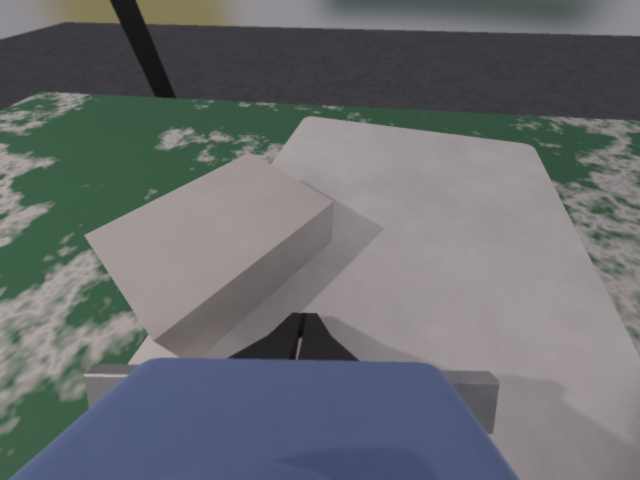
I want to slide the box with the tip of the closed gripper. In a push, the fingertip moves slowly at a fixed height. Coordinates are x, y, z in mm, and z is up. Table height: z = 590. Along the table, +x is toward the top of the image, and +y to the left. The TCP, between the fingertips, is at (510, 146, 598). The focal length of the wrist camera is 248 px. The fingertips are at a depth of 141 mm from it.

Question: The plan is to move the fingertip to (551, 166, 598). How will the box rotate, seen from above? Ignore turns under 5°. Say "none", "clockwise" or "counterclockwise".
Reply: counterclockwise

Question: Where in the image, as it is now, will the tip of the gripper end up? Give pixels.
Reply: (276, 258)

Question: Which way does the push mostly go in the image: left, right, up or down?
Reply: up

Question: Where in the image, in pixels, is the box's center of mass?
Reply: (226, 238)
